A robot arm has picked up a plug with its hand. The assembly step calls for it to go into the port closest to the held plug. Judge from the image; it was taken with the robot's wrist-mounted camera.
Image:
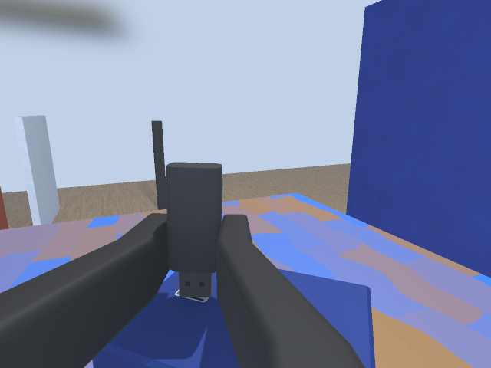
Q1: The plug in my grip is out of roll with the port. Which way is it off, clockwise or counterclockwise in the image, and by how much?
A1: Counterclockwise, by 20°.

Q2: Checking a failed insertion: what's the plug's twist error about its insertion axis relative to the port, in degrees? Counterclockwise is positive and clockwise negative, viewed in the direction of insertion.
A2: 20°

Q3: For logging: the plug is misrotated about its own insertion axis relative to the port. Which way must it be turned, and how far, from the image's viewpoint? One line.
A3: clockwise 20 degrees

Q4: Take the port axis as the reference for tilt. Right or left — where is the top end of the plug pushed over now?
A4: It is pushed over to the right.

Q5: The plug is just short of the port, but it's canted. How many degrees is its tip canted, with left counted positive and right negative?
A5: +2°

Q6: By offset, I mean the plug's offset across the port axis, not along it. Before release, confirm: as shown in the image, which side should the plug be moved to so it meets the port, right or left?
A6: Left
